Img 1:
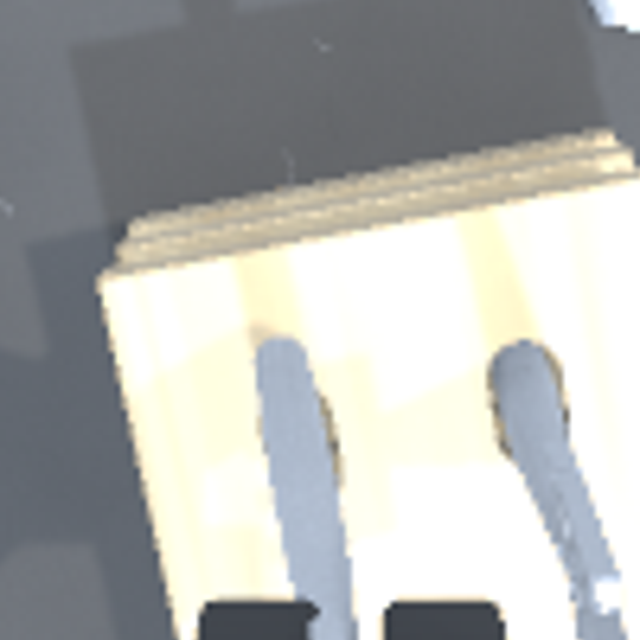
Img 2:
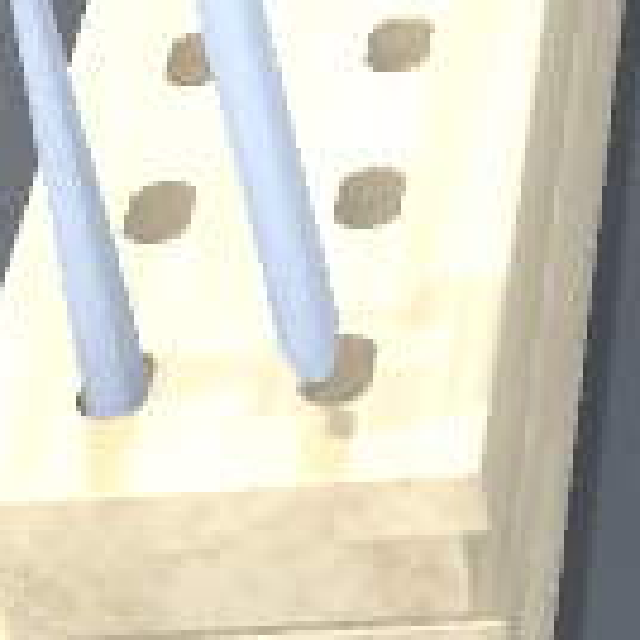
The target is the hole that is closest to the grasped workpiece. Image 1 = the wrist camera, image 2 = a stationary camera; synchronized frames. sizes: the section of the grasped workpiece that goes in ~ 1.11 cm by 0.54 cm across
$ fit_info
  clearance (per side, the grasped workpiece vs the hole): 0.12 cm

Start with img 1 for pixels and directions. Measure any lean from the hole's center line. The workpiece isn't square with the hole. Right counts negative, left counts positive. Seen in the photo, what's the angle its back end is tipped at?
-4°

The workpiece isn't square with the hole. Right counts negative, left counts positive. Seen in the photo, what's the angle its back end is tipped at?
-4°

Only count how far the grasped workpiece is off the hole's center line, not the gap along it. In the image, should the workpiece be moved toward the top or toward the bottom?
Bottom

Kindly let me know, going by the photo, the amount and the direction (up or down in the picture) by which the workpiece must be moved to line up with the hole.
Down, 8 mm

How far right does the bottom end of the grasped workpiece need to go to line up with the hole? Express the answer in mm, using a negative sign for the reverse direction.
1

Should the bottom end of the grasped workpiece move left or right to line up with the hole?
right

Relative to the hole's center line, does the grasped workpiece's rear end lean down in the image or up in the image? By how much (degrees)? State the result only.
4° down

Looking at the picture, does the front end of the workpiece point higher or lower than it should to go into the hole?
higher
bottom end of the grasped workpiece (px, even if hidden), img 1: (285, 378)
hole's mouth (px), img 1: (300, 447)
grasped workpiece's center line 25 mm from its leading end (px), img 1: (298, 455)
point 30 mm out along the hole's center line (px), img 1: (294, 526)
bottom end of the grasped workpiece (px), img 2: (318, 367)
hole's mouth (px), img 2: (337, 369)
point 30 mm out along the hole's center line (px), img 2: (291, 121)
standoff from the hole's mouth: 6 mm
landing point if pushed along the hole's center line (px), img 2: (327, 414)
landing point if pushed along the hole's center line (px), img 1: (286, 366)
